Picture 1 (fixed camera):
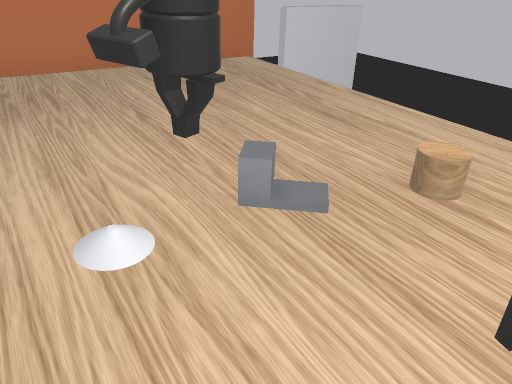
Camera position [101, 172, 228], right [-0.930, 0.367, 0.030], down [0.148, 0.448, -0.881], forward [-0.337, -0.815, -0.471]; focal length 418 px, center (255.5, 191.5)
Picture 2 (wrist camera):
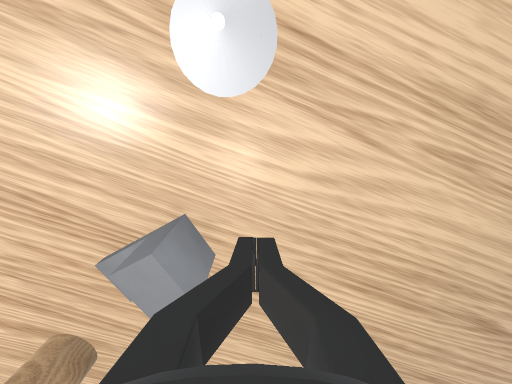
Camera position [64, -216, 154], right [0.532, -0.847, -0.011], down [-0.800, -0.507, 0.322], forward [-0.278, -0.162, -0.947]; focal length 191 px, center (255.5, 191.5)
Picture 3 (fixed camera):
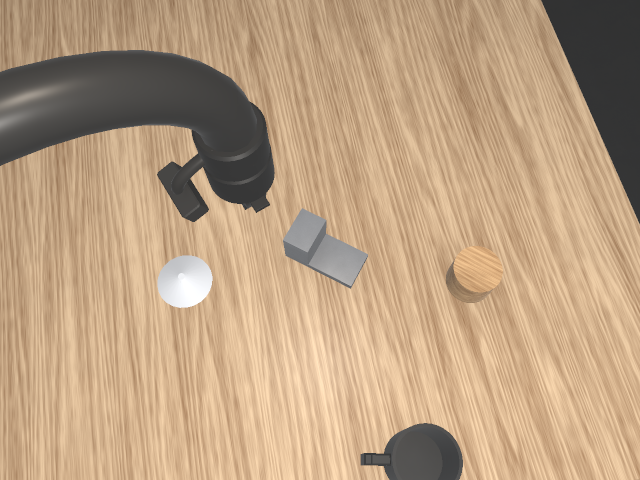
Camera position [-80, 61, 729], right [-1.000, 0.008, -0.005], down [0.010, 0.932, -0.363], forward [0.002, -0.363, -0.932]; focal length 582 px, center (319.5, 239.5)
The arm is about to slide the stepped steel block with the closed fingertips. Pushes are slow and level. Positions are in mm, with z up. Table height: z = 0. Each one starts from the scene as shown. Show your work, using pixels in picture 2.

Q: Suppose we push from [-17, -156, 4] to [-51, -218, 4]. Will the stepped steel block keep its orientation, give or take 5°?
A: Center of mass: [163, 264]
Path: [140, 174] to [191, 241]
Looking along the push, its line passes 22 mm left of the center of mass.
Pushing on the left turns it clockwise.
Answer: No

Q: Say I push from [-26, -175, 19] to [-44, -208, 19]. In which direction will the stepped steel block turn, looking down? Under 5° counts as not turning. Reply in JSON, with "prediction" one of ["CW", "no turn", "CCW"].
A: Center of mass: [163, 264]
Path: [149, 202] to [178, 238]
Looking along the push, its line passes 23 mm left of the center of mass.
Pushing on the left turns it clockwise.
Answer: {"prediction": "CW"}

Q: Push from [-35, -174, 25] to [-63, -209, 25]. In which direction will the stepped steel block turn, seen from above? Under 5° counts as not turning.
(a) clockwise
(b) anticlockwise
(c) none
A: Center of mass: [163, 264]
Path: [140, 213] to [167, 260]
Looking along the push, its line passes 7 mm left of the center of mass.
Pushing on the left turns it clockwise.
Answer: a

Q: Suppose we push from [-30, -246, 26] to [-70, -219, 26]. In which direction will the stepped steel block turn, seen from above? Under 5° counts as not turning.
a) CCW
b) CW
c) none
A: Center of mass: [163, 264]
Path: [225, 253] to [174, 273]
Looking along the push, its line passes 10 mm left of the center of mass.
Pushing on the left turns it clockwise.
Answer: b
